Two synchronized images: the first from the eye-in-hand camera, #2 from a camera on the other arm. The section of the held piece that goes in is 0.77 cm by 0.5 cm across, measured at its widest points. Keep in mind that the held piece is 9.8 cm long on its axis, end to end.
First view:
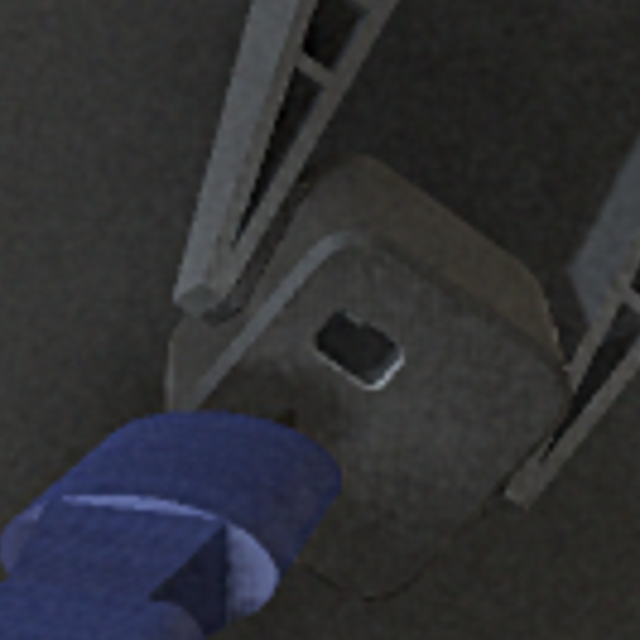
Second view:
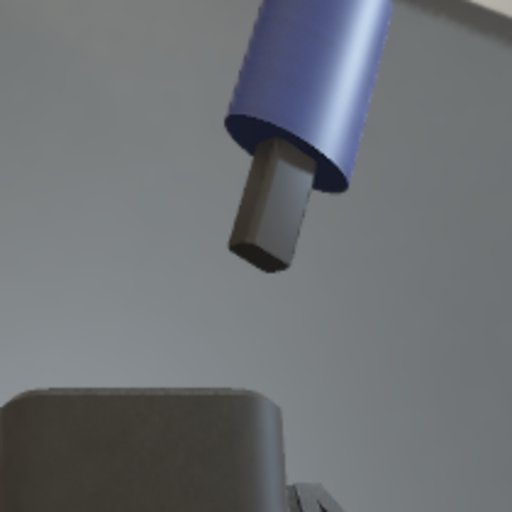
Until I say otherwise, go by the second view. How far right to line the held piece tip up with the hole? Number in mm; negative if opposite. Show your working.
Leading end at (258, 257), hole at (189, 420)
Gap along the axis ≈ 22.8 mm
Pushed straight in, it lands at (269, 433)
Its miss has a component of 78.8 px right
Scale that way ≈ 8.86 px/mm
Offset = 78.8 / 8.86 = 8.9 mm
=> -8.9
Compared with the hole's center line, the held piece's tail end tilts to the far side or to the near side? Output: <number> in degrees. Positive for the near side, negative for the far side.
2
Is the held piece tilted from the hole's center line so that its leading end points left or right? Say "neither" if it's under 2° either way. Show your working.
Leading end at (258, 257)
30 mm back along its center line: (312, 63)
If it were straight, that would be at (246, 62)
The difference has a component of 65.7 px right
At about 7.46 px/mm, that's 65.7 / 7.46 = 8.8 mm
Its tail end leans asin(8.8 / 30) = 17° that way, so its leading end points left
=> Left
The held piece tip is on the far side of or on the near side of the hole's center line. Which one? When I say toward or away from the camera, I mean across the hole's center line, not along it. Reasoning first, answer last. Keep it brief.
The second view: leading end at (258, 257), hole at (189, 420)
The first view: leading end at (254, 429), hole at (357, 349)
Let g be the gap along the axis, d the offset away from the second view's camera, and s the offset to the right in the second view
s ≈ 8.9 mm
In the second view it looks 19.7 mm out along the axis: 0.94 g - 0.34 d + 0.01 s = 19.7
In the first view it looks -9.8 mm across the axis (right is positive): -0.76 d - 0.65 s = -9.8
Solving: g = 22.8 mm, d = 5.3 mm
=> Far side
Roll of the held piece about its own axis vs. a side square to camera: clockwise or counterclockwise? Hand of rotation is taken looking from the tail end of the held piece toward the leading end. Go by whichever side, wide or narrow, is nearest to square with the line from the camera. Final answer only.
Counterclockwise
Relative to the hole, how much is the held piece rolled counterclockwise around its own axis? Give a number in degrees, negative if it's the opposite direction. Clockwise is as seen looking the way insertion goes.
36
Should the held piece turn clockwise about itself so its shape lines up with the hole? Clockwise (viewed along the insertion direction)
Yes
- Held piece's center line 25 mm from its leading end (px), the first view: (194, 496)
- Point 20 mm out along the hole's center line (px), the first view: (368, 438)
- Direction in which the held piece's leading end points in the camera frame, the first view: [0.31, -0.12, 0.94]
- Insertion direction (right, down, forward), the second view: [0.00, 0.87, -0.49]
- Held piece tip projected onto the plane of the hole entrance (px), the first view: (252, 328)
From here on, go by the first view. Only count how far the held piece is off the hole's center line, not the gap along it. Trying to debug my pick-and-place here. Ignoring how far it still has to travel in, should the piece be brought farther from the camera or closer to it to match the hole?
Farther
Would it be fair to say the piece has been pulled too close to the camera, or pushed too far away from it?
pulled
